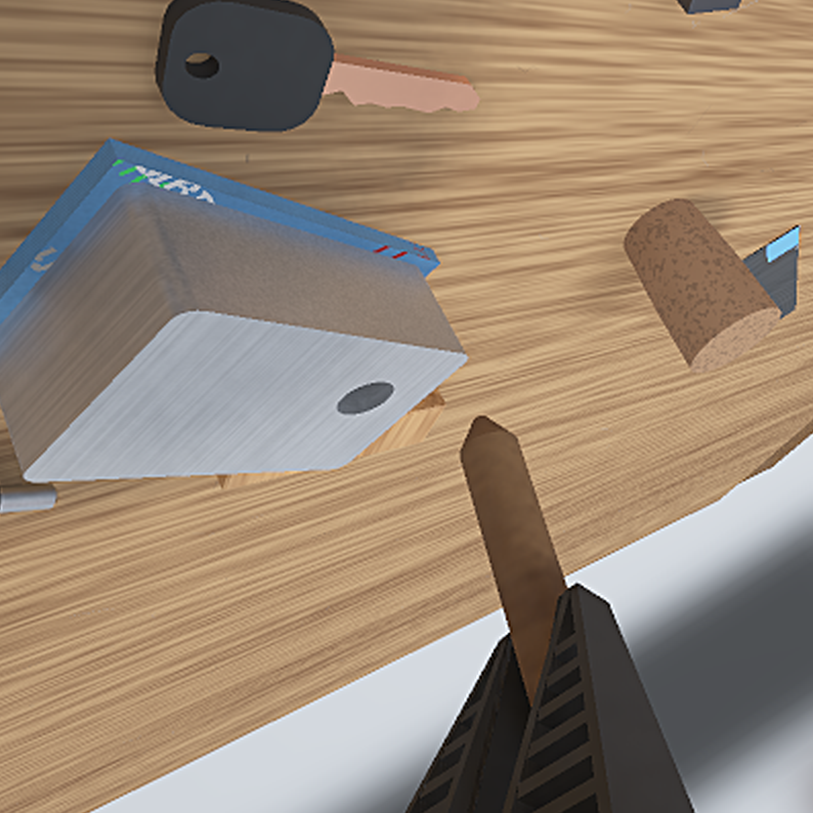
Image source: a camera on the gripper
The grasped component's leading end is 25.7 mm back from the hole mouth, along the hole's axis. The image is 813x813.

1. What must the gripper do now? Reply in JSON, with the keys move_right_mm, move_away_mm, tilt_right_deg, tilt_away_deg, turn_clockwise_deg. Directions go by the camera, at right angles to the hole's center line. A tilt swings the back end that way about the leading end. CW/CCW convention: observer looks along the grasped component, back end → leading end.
{"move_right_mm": -15.0, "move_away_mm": 29.3, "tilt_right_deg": 10, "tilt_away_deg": 10, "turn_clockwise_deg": 0}

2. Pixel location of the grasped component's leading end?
[480, 419]

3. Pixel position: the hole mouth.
[365, 398]

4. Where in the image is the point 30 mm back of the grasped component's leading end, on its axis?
[536, 599]

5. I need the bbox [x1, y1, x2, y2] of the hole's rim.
[336, 382, 393, 414]

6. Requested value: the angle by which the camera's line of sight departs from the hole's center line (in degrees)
64 degrees

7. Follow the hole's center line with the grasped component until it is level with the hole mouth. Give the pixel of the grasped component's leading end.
[410, 290]

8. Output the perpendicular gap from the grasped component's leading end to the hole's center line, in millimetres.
33 mm
